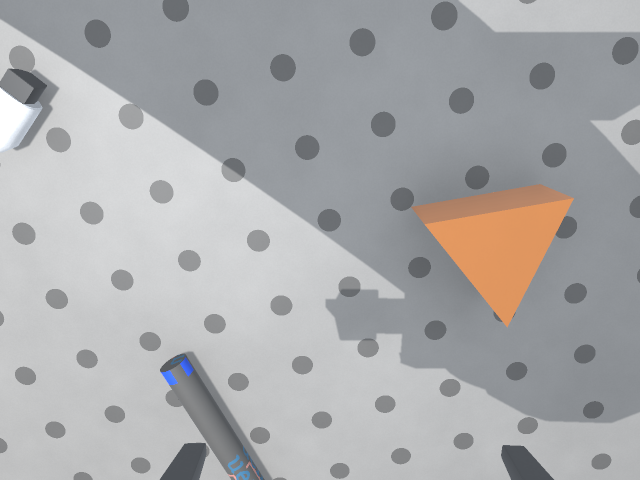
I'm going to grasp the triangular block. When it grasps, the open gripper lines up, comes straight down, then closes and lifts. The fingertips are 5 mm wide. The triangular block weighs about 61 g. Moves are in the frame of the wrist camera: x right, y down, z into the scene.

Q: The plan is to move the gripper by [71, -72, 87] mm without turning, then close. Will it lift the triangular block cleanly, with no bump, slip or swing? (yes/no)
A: yes

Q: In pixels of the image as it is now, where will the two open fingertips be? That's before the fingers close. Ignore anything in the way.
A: [401, 214] and [582, 215]

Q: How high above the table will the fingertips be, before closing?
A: 25 mm

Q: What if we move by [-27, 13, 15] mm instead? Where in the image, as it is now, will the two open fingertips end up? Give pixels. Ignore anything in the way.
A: [131, 469] and [398, 471]

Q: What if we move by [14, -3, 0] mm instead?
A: [255, 437] and [551, 439]
